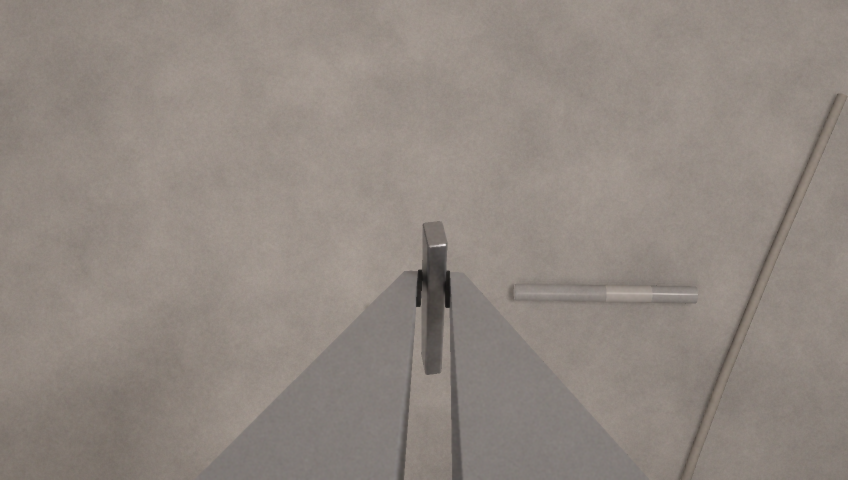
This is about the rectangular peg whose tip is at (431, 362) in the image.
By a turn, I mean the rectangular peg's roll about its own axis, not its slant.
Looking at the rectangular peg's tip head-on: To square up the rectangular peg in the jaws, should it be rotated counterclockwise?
Yes
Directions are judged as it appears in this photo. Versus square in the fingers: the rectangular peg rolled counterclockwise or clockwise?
Counterclockwise
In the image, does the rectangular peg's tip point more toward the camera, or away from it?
Away
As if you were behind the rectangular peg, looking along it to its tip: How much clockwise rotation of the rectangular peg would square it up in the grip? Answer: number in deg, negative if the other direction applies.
11
